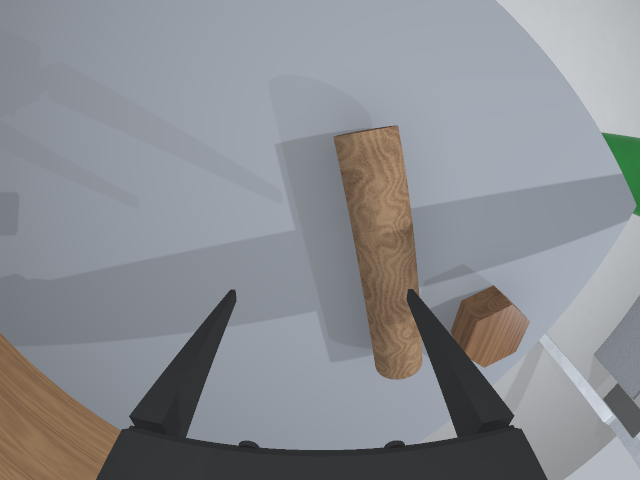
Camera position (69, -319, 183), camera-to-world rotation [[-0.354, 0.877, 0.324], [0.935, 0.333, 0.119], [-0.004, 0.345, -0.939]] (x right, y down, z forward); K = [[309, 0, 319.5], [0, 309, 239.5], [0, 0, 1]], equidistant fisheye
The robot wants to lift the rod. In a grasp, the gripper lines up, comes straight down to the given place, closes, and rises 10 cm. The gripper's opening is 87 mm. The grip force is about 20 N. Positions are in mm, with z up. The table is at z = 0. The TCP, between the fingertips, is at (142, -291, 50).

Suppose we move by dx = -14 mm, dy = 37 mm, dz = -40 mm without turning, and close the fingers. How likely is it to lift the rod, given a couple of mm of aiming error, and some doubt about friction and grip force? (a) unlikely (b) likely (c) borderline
b
